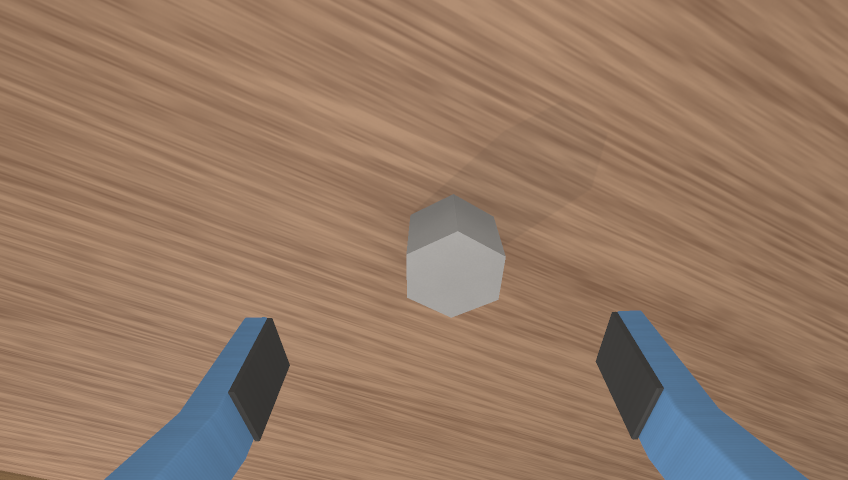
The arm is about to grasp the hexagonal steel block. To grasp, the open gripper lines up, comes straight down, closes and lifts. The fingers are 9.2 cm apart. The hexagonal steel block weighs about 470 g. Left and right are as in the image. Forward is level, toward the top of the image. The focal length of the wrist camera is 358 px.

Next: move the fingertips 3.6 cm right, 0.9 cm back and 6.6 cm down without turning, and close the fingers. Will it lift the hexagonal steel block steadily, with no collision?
No.

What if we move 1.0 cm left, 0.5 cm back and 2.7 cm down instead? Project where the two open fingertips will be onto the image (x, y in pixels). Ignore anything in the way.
(283, 291) and (539, 286)

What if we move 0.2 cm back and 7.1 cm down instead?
(336, 224) and (538, 219)
